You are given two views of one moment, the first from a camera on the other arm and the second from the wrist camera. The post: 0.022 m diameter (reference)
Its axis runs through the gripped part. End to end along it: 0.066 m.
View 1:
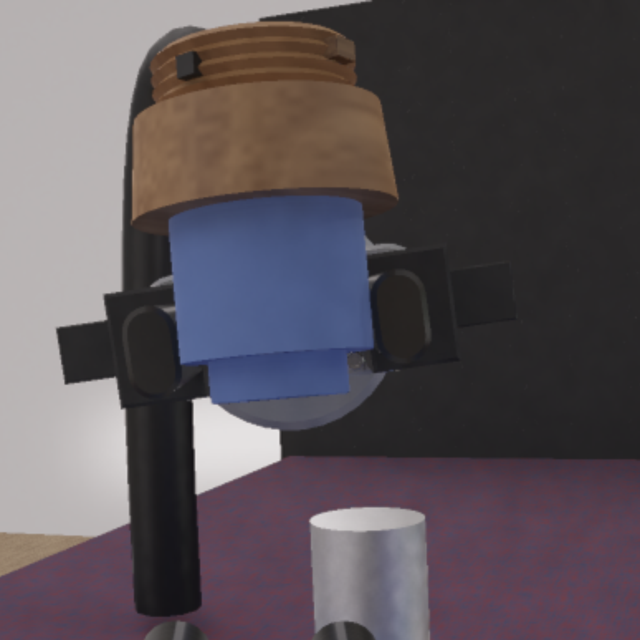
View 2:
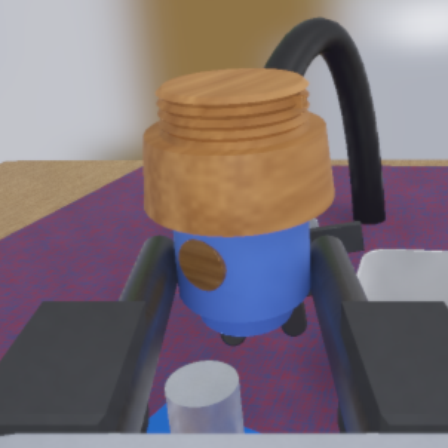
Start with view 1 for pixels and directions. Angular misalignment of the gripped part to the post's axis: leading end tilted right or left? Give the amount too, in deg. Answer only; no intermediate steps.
Right, 2°

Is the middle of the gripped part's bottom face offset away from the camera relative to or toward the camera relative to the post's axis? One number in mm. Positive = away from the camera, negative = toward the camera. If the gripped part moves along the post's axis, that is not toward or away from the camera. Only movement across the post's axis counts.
2

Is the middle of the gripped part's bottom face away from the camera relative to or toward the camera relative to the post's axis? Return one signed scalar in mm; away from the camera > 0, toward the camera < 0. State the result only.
2

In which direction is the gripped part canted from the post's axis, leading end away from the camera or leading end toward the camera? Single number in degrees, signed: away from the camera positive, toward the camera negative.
-5

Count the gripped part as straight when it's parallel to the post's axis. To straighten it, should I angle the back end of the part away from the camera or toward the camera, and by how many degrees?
Toward the camera, 5 degrees

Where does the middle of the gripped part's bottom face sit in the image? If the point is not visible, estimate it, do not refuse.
(280, 398)

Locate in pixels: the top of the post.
(367, 518)

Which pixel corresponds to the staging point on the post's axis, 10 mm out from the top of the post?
(365, 466)

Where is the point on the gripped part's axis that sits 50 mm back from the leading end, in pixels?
(258, 138)

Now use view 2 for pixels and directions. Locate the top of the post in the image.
(201, 382)

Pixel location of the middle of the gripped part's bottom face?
(246, 308)

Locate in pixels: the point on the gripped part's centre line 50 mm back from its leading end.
(235, 141)

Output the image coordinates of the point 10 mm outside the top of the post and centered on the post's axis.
(198, 351)

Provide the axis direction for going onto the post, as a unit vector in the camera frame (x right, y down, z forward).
[0.09, 0.98, 0.18]

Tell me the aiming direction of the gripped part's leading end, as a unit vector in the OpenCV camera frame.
[0.06, 0.96, 0.27]

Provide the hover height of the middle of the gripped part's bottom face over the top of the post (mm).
24 mm

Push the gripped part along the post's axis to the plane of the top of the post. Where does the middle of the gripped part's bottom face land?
(253, 382)

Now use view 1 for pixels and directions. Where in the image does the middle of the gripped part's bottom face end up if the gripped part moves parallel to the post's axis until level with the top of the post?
(286, 520)

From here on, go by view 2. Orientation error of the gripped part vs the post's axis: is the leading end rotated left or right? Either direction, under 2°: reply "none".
none

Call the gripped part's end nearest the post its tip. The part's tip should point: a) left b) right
b
